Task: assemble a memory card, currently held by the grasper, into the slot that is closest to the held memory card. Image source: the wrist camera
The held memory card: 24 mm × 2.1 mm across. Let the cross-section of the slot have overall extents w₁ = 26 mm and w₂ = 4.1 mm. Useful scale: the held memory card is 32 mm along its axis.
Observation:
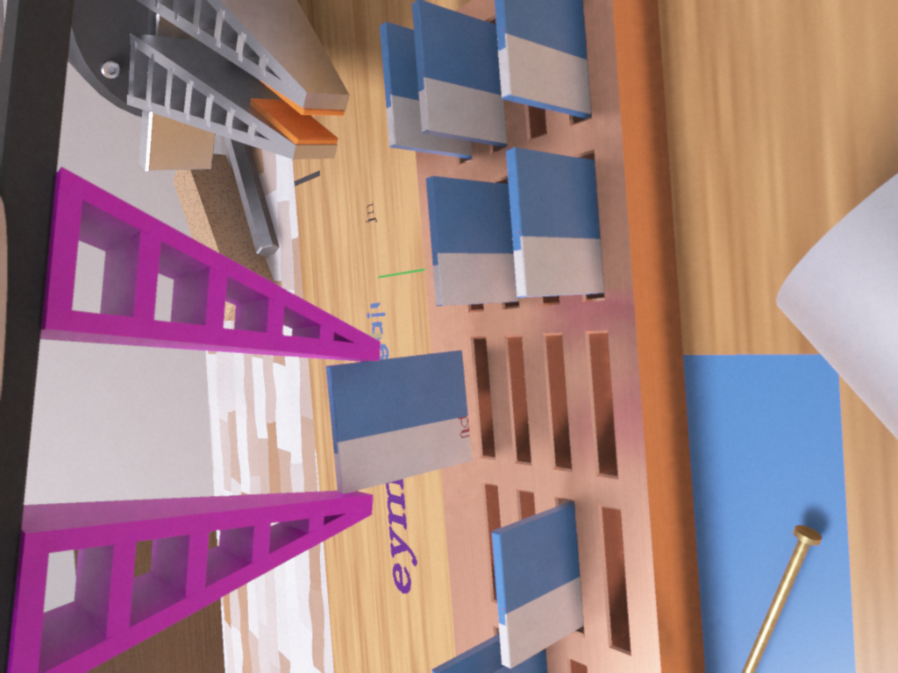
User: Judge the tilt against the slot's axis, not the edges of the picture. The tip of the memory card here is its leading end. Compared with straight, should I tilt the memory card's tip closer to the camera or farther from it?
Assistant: Farther from the camera.
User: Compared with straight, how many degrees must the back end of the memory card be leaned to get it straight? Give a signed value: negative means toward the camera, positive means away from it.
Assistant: -2.2°
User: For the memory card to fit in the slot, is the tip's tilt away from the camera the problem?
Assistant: No
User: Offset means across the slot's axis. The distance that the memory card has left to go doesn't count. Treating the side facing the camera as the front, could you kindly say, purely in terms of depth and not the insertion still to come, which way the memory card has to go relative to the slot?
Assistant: Toward the front
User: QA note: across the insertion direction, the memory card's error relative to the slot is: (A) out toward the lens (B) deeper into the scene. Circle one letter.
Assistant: B
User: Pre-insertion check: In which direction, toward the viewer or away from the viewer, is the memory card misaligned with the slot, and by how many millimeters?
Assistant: Away from the viewer, 2.2 mm
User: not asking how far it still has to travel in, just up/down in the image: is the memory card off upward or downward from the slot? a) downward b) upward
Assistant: a
